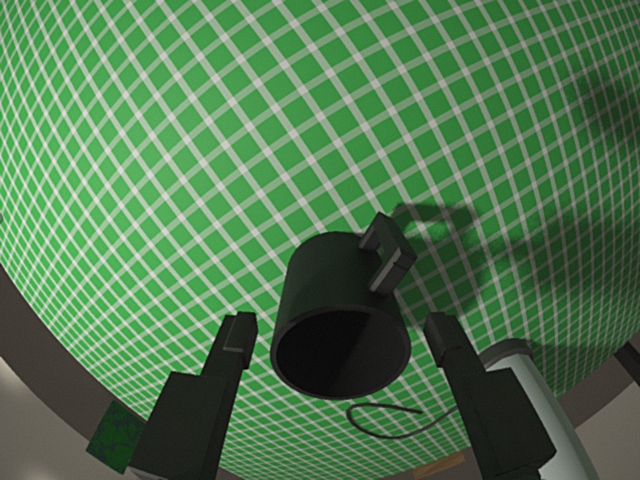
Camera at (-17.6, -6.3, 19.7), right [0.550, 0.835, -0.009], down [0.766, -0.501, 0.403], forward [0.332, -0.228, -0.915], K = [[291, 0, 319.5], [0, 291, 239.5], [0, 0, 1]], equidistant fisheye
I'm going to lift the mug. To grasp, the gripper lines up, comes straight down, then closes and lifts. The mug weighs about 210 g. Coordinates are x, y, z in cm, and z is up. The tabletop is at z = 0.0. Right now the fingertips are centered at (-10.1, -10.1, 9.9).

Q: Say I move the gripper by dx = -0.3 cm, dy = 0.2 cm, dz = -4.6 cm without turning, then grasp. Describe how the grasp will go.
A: It's held firmly, and lifts cleanly.

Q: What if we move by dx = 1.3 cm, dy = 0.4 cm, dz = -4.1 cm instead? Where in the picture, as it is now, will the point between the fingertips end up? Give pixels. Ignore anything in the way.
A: (355, 290)

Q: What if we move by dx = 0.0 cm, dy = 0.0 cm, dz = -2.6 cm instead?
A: (339, 291)

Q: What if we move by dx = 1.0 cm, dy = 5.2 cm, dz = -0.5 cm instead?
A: (453, 277)

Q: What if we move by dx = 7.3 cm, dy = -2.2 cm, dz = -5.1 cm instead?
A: (364, 354)

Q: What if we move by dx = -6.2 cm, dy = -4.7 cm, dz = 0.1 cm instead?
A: (170, 272)

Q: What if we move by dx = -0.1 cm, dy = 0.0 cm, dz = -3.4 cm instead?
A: (337, 281)

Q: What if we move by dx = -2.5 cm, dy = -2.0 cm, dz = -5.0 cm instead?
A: (285, 252)

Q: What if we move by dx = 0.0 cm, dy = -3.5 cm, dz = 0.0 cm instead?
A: (280, 353)
